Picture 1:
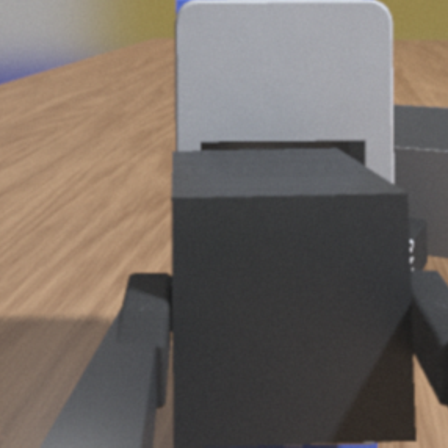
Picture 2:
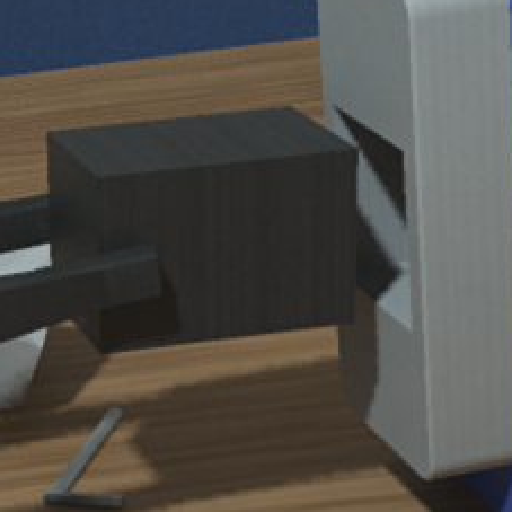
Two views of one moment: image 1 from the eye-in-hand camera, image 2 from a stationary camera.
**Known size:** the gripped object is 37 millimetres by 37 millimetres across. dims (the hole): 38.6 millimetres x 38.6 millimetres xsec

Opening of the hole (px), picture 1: [283, 223]
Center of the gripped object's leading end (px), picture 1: [256, 234]
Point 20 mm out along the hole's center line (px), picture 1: [295, 252]
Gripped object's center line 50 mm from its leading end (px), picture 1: [288, 309]
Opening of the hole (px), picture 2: [371, 215]
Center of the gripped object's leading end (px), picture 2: [321, 211]
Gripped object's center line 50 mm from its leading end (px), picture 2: [92, 238]
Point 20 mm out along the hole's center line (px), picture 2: [279, 232]
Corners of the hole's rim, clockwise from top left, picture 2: [332, 104], [403, 150], [412, 332], [342, 273]
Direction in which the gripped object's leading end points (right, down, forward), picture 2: [0.98, -0.12, 0.17]
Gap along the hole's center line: 8.1 mm
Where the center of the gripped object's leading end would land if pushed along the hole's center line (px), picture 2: [358, 205]
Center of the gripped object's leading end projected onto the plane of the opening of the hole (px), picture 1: [253, 223]
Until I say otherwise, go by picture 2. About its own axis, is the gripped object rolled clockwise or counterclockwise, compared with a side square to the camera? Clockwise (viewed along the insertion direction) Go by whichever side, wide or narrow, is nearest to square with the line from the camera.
Clockwise
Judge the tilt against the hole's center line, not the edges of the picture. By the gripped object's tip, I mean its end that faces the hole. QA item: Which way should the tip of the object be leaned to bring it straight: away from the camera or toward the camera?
The tip should be leaned 2.8° toward the camera.
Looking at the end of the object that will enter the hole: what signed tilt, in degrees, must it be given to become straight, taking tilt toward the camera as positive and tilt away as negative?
2.8°
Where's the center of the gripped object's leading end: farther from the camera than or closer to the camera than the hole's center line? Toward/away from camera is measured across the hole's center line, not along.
Farther
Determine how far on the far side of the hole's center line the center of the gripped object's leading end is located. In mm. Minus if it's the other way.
6.5
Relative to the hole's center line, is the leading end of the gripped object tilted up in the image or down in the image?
Down
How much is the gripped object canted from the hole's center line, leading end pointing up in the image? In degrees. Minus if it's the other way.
-3.6
